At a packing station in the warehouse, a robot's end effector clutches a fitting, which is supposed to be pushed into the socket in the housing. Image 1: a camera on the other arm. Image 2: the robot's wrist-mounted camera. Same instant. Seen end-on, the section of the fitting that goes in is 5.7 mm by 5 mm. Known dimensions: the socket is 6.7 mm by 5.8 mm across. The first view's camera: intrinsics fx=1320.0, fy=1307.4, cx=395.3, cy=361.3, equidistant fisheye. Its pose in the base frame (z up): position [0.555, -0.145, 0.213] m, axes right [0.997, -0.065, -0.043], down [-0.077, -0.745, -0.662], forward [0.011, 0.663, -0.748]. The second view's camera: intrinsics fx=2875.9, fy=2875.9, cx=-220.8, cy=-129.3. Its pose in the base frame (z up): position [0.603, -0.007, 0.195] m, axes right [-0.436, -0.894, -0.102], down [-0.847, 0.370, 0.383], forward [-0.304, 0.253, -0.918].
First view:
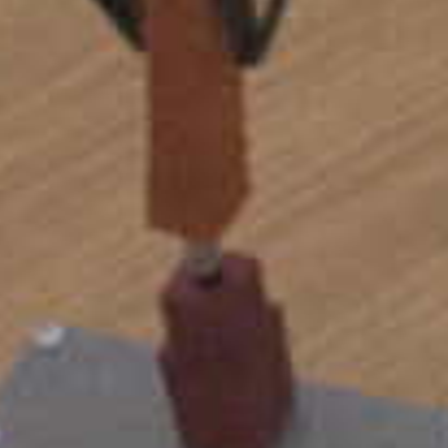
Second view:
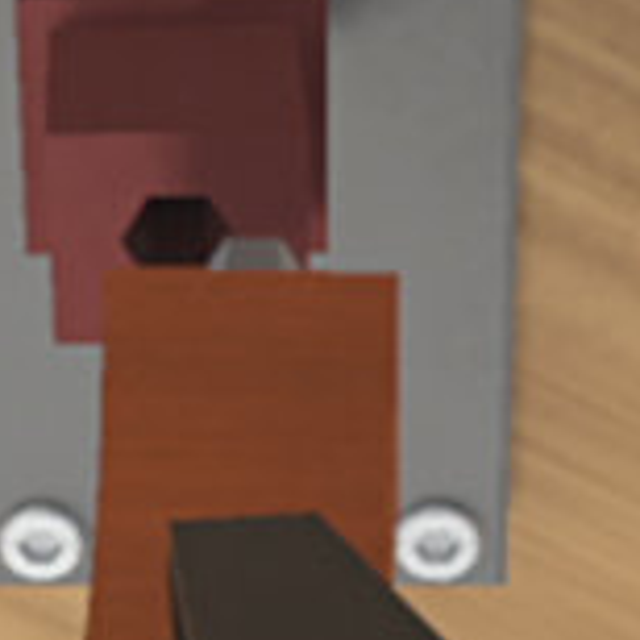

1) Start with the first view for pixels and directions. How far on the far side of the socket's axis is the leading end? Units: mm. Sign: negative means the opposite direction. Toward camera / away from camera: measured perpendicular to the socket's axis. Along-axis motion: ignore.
-4

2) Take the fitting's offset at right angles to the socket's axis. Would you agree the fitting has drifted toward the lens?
Yes
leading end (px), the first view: [201, 266]
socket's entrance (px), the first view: [209, 276]
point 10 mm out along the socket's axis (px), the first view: [200, 235]
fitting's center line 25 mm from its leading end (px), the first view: [197, 151]
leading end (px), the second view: [254, 278]
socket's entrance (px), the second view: [178, 240]
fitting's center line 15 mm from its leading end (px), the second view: [250, 407]
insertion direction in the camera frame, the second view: [0.10, -0.38, 0.92]
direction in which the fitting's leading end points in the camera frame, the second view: [0.17, -0.29, 0.94]
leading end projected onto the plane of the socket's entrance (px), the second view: [248, 218]
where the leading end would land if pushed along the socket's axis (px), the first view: [207, 293]

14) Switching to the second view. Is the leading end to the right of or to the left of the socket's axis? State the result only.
right

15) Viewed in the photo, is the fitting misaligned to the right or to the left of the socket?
Right

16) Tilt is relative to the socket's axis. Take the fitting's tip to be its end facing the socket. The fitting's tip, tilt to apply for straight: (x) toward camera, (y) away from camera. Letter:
x

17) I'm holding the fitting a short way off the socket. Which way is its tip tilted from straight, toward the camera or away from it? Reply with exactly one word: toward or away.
away
